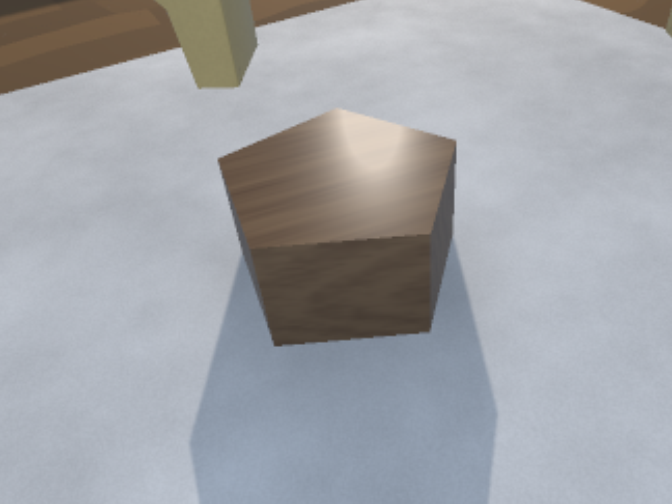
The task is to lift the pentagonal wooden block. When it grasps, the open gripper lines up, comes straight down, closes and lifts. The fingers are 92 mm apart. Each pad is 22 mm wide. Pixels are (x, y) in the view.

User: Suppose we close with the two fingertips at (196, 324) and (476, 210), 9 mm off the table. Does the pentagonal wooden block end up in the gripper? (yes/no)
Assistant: yes
